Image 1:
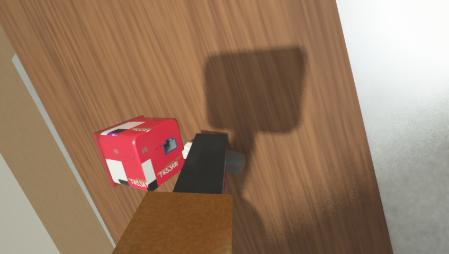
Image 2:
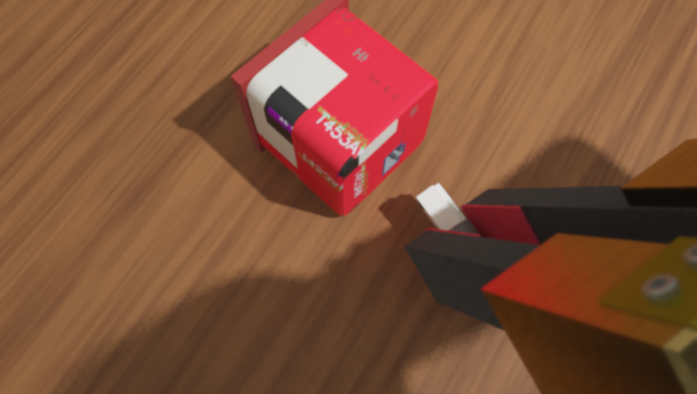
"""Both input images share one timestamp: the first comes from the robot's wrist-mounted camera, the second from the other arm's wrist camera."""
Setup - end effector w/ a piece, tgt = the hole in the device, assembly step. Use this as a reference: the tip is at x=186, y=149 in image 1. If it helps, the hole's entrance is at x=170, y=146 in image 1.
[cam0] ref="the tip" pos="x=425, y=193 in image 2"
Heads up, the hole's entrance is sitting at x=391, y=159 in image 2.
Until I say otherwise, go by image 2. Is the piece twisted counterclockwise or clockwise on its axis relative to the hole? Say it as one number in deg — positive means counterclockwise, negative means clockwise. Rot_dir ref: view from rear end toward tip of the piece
15

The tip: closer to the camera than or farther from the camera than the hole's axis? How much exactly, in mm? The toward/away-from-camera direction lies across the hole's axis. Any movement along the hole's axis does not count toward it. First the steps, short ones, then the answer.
Image 2: tip at x=425, y=193, hole at x=391, y=159
Image 1: tip at x=186, y=149, hole at x=170, y=146
Let g be the gap along the axis, d the offset away from image 2's camera, and s the offset downward in image 2
s ≈ 1.5 mm
In image 2 it looks 15.8 mm out along the axis: 0.97 g + 0.25 d = 15.8
In image 1 it looks 1.5 mm across the axis (down is positive): -0.77 d + 0.63 s = 1.5
Solving: g = 16.5 mm, d = -0.7 mm
Final answer: Closer, 0.7 mm
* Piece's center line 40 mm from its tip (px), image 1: x=236, y=162
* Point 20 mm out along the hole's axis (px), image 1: x=190, y=148
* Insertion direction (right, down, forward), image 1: [-0.86, -0.02, 0.50]
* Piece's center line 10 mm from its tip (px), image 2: x=443, y=217
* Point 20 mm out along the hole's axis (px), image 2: x=436, y=197
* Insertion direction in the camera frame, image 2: [-0.72, -0.65, 0.26]
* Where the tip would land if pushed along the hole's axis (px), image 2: x=388, y=162
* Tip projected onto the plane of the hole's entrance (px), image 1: x=170, y=148
